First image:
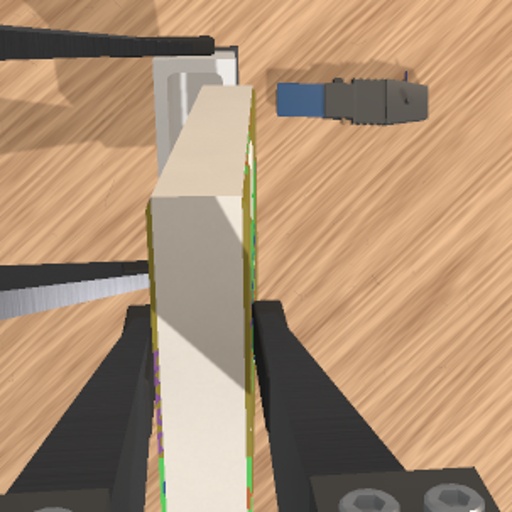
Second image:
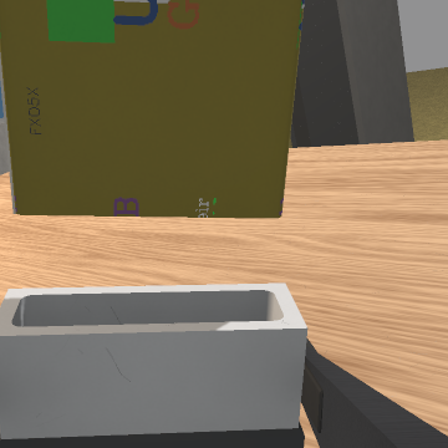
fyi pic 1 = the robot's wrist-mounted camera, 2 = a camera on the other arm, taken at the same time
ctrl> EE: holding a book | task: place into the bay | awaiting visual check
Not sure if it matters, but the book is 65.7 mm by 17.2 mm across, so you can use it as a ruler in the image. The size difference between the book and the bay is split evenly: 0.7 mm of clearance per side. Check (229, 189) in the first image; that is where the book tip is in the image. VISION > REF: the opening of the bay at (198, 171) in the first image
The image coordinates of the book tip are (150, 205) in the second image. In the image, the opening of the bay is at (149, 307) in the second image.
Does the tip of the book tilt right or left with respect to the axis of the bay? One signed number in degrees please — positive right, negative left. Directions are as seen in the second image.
-1.4
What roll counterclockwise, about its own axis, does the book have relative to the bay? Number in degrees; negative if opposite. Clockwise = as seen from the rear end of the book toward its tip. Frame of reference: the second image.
-0.3
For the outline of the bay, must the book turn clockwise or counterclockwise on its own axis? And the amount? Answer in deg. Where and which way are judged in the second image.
Counterclockwise, 0.3°
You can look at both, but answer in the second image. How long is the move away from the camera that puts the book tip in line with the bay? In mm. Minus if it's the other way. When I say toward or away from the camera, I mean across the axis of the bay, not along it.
-11
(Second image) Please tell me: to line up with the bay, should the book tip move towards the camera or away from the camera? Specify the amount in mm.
Towards, 11 mm
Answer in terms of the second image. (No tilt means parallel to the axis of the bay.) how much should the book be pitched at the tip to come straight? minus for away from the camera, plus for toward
+2.8°
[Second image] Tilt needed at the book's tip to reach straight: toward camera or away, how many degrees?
Toward, 2.8°
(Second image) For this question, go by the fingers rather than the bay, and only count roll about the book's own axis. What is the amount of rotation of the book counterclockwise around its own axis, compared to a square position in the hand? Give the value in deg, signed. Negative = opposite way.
0.1
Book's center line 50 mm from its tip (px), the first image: (222, 237)
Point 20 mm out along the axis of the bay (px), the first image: (196, 184)
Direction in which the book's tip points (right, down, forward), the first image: [-0.03, -0.31, 0.95]
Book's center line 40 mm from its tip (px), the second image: (151, 36)
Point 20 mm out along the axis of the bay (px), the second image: (148, 232)
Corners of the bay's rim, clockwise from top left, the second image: (22, 295), (272, 289), (286, 320), (9, 327)
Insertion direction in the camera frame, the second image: [-0.01, 0.91, 0.42]
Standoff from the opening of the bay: 24 mm
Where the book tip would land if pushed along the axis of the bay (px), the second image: (151, 290)
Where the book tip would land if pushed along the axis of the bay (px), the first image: (229, 173)
